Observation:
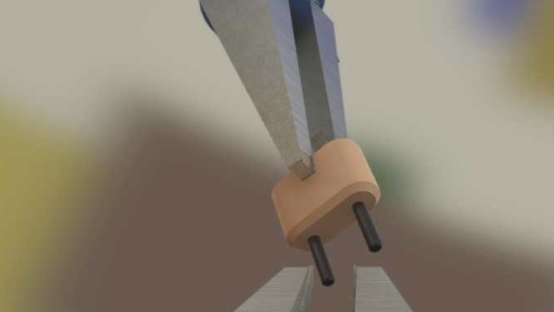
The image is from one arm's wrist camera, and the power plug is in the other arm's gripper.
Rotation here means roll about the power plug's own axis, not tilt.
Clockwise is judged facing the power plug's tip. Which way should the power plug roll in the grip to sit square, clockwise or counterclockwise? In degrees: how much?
clockwise, 2°
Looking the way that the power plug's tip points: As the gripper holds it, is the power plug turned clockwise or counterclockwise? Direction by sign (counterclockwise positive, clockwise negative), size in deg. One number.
-2
